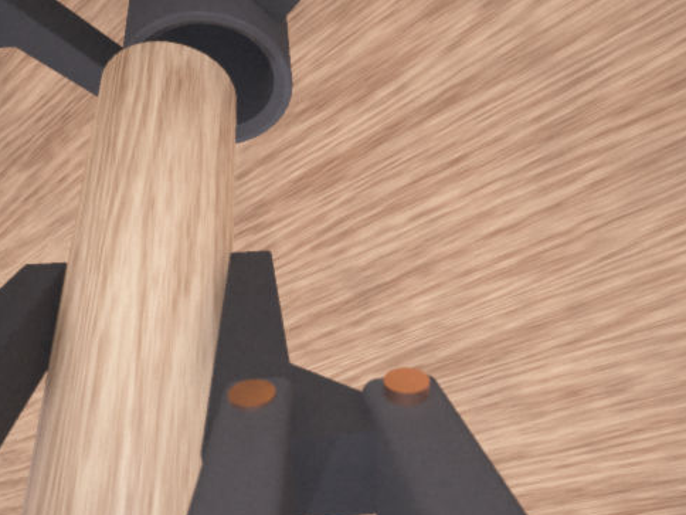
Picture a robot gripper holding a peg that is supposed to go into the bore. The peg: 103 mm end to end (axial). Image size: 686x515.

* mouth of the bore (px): (208, 87)
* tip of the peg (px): (170, 96)
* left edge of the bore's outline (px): (139, 79)
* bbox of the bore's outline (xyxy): [140, 30, 274, 135]
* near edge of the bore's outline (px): (212, 31)
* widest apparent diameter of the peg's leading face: 137 px
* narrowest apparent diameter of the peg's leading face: 98 px
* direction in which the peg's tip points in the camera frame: [-0.08, -0.85, 0.52]
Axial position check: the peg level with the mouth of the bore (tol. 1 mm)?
yes
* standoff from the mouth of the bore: 1 mm
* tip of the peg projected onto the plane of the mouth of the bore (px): (170, 94)
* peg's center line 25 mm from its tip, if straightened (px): (164, 193)
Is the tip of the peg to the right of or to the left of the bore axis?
left
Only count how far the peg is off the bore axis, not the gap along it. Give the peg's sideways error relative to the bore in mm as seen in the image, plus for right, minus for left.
-7 mm
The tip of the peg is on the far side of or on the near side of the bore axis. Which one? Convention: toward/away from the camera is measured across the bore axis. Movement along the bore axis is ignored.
far side
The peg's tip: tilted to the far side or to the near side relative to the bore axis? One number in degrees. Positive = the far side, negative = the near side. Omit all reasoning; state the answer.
-1
